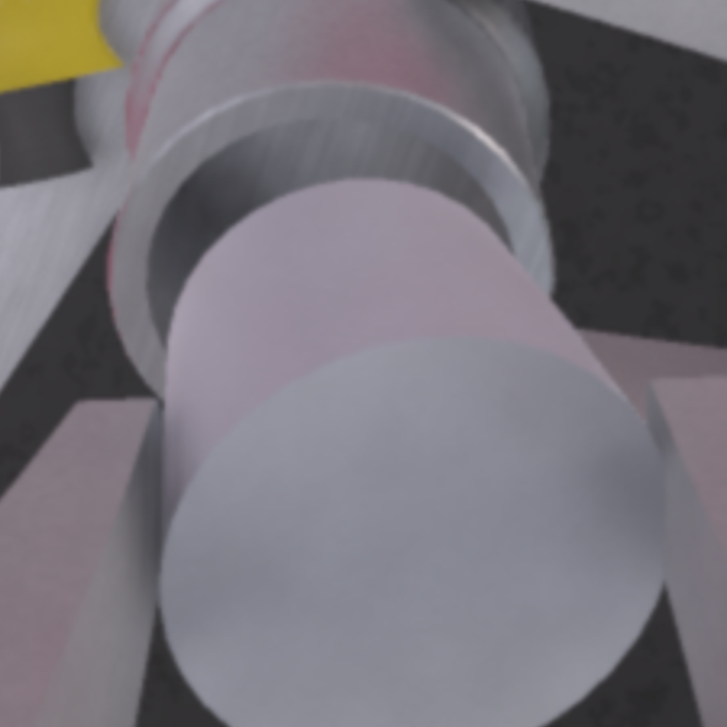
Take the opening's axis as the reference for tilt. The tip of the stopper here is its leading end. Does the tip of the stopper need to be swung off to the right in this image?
Yes.
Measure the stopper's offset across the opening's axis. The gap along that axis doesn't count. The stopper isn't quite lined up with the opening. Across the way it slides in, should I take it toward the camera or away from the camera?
away
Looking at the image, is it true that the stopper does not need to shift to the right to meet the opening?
Yes
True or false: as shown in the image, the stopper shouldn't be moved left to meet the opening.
False
